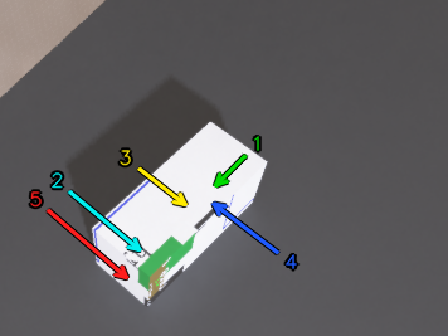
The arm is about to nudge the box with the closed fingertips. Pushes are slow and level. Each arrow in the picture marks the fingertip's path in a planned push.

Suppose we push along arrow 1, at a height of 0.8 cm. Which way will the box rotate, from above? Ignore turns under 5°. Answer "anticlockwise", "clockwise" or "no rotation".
no rotation
